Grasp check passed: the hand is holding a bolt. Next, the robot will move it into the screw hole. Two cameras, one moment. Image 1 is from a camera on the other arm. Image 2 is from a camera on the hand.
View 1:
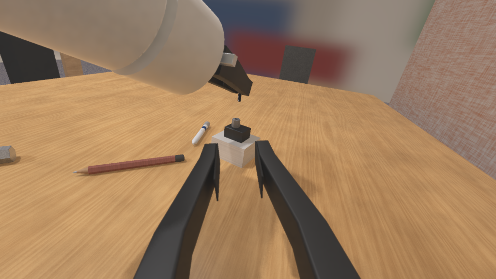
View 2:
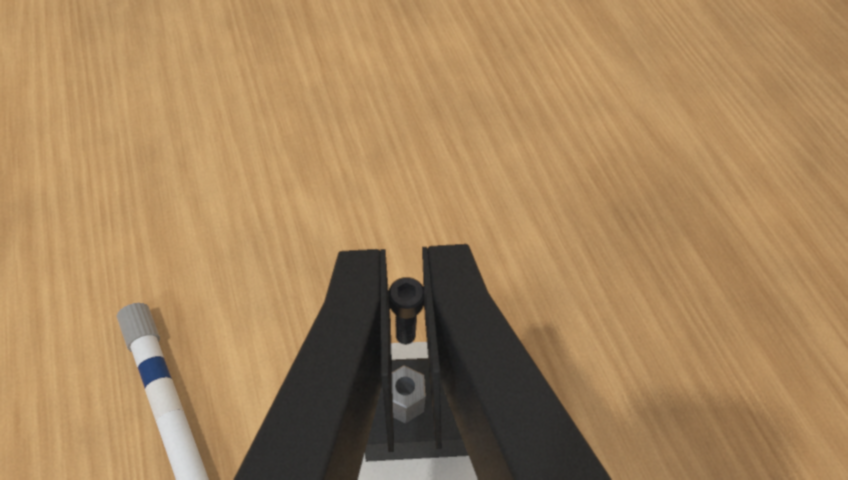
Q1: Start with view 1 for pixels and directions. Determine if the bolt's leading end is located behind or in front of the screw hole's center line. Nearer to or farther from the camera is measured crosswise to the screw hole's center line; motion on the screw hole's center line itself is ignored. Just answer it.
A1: behind
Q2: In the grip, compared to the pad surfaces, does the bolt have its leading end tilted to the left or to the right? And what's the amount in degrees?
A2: Can't tell exactly from this view: probably between 9° left and 28° right. A closer look or another angle would help.
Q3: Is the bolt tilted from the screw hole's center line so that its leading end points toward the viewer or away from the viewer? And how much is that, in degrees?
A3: 0°
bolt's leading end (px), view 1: (239, 101)
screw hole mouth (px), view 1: (236, 118)
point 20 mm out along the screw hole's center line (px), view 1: (237, 105)
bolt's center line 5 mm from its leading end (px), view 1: (239, 97)
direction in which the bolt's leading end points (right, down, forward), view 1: [-0.11, 0.89, 0.44]
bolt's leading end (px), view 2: (405, 335)
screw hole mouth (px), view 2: (405, 385)
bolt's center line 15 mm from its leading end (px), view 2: (406, 306)
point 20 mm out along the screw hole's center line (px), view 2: (406, 354)
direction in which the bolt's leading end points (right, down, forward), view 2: [-0.03, 0.55, 0.83]
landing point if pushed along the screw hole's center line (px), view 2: (403, 378)
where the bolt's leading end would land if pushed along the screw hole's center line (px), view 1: (237, 118)
